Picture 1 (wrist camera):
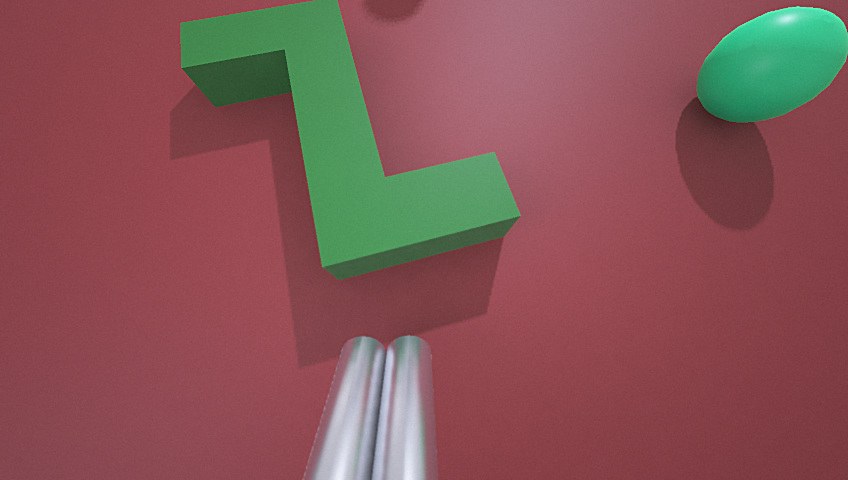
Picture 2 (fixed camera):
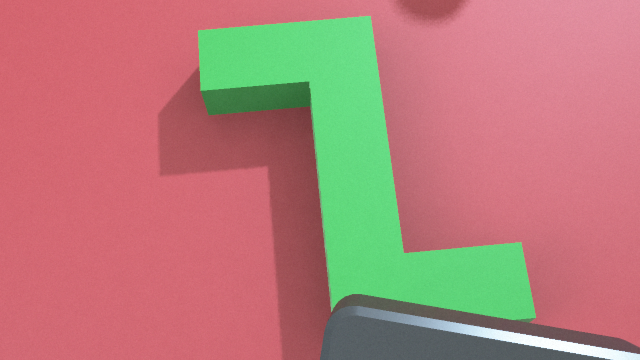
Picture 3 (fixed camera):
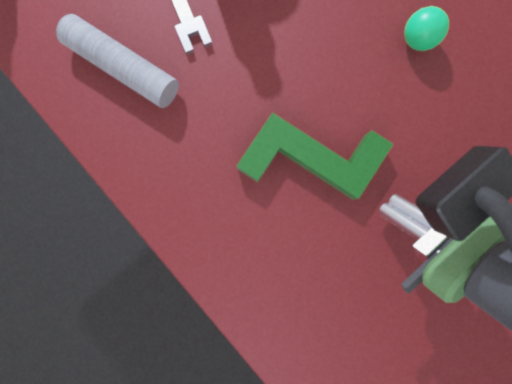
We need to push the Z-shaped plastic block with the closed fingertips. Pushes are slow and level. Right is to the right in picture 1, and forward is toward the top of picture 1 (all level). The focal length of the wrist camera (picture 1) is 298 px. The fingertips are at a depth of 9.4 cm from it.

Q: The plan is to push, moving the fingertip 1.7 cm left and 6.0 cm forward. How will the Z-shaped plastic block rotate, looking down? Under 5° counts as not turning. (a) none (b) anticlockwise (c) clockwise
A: a

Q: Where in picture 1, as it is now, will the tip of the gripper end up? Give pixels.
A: (348, 184)

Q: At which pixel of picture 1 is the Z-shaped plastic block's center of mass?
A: (337, 126)

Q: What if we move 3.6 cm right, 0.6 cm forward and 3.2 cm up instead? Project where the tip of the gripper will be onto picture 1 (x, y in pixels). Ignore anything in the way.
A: (538, 330)

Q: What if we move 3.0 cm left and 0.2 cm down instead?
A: (294, 353)

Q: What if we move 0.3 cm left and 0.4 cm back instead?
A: (376, 368)

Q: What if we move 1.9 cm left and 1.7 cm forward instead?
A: (332, 297)
